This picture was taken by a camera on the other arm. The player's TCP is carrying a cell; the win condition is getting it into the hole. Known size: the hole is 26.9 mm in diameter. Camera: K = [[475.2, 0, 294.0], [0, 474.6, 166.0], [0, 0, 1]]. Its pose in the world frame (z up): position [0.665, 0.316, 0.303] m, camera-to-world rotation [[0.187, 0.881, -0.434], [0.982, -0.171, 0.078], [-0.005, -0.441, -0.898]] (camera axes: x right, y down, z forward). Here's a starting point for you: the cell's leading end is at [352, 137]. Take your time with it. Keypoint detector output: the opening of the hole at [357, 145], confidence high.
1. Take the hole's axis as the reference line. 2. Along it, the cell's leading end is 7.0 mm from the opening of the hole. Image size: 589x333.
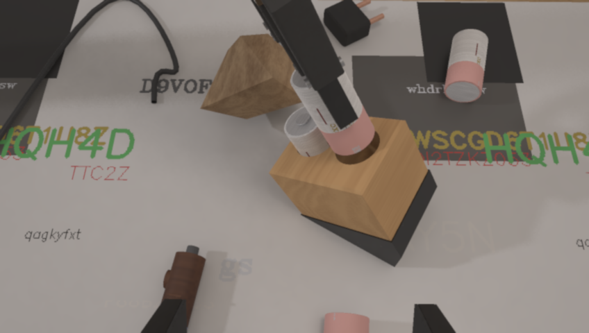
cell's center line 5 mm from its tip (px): [349, 131]
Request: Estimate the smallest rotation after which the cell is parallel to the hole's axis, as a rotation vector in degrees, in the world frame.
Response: [0, 0, 0]
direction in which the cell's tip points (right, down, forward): [0.46, 0.62, 0.64]
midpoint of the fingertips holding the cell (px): [335, 105]
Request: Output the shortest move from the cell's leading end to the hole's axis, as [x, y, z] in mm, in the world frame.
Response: [0.0, -0.1, 0.0]
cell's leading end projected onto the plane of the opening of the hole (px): [357, 145]
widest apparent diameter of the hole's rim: 48 px
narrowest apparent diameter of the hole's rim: 32 px
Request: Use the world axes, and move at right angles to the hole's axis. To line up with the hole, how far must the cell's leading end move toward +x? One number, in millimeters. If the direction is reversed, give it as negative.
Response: 0
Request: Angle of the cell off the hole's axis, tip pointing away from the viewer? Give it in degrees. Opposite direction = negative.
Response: 0
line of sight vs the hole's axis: 48 deg
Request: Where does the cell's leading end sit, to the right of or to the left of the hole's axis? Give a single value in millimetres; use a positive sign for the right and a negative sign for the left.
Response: 0
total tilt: 0 deg
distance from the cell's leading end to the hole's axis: 0 mm
